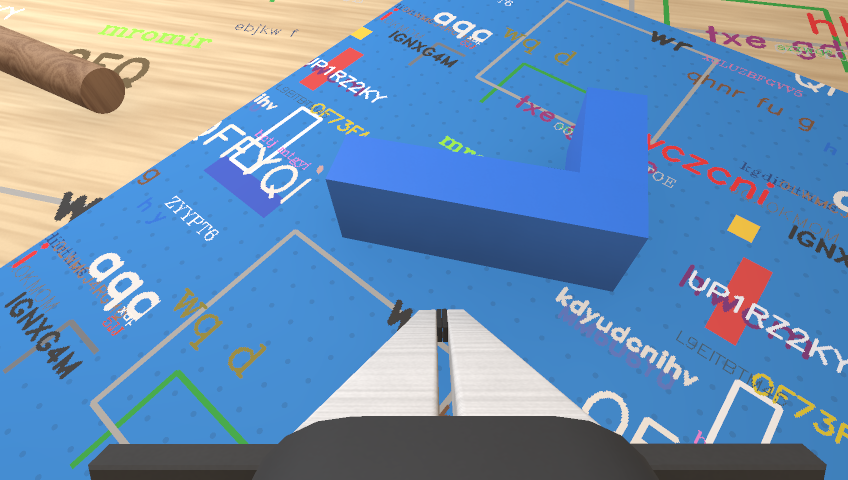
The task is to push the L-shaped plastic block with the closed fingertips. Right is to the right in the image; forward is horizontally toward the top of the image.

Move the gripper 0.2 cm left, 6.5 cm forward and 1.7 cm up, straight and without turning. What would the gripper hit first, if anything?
The L-shaped plastic block

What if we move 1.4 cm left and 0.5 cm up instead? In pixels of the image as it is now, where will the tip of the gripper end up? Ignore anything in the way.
(396, 309)
